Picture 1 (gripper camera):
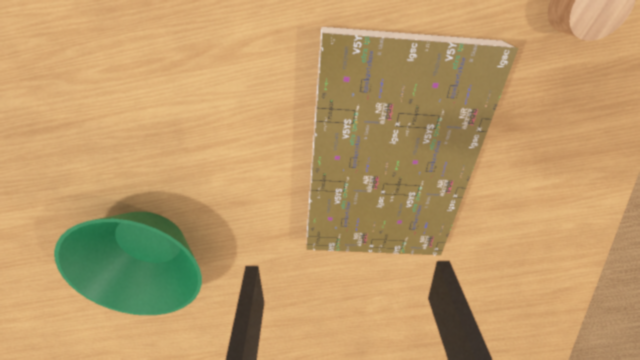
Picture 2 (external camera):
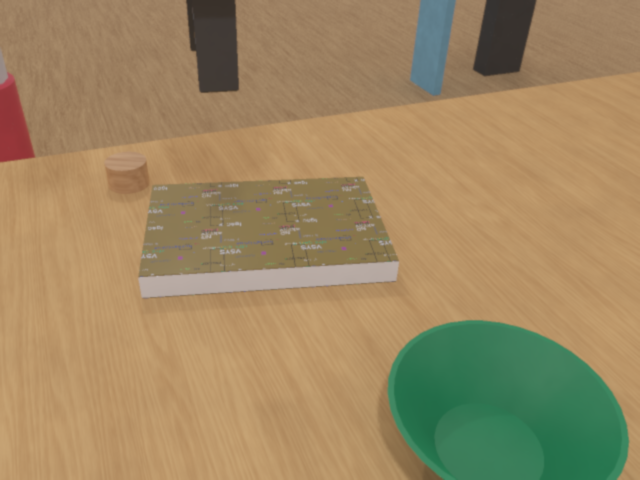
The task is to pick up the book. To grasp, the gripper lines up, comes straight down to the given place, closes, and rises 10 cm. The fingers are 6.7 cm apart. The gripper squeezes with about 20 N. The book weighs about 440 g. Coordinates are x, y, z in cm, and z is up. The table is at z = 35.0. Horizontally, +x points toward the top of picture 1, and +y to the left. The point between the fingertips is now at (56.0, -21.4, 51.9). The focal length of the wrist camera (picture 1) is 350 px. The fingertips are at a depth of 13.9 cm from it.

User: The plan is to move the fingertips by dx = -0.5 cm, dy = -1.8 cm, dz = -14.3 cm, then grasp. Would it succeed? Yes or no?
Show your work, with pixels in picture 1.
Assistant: Open fingertips: (310, 133) and (400, 131)
Their height above the table: 2.6 cm
Way in: clear.
Between the pads: nothing. They close 0.5 cm short of it.
Answer: No
